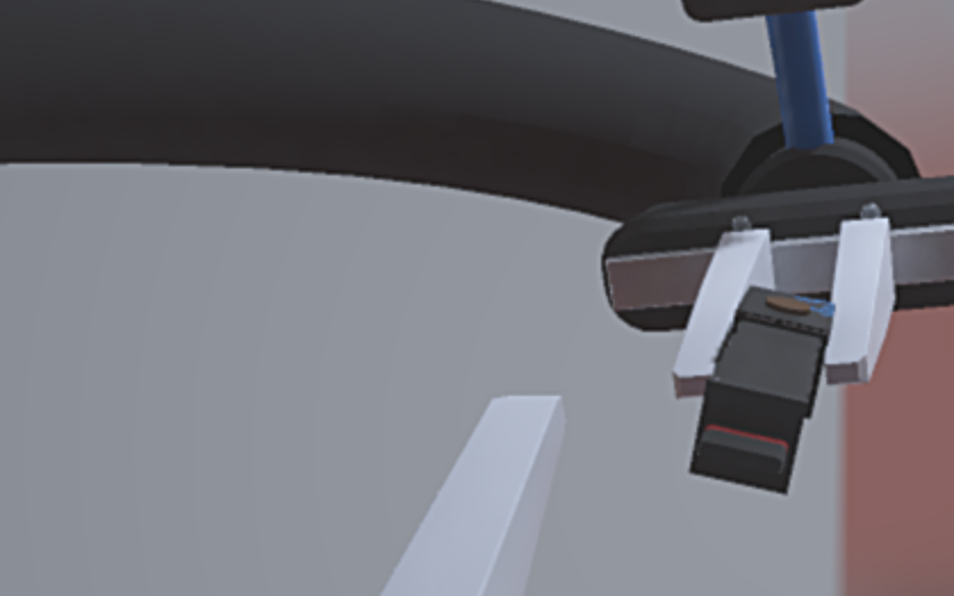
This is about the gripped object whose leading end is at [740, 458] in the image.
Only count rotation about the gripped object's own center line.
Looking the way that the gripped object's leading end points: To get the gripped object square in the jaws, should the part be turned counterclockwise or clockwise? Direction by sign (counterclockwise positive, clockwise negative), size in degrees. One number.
-18.2

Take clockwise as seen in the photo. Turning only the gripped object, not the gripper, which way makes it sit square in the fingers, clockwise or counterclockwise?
Counterclockwise

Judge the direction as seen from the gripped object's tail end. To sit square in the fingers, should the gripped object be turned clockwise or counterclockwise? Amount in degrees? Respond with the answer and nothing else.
18.2° clockwise

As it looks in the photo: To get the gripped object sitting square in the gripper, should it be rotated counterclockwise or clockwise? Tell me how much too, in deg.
18.2° counterclockwise
